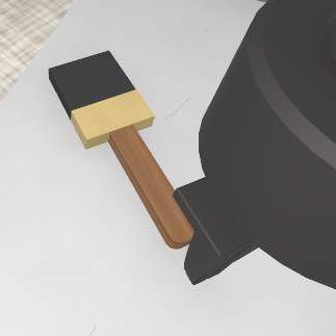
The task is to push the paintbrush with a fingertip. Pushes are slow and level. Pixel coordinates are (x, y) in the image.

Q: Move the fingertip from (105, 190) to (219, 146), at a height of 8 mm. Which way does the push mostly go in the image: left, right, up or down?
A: right

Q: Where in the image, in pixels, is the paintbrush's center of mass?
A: (114, 122)

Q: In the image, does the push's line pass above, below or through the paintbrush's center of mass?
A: Below it

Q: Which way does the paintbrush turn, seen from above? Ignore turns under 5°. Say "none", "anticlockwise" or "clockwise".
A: anticlockwise
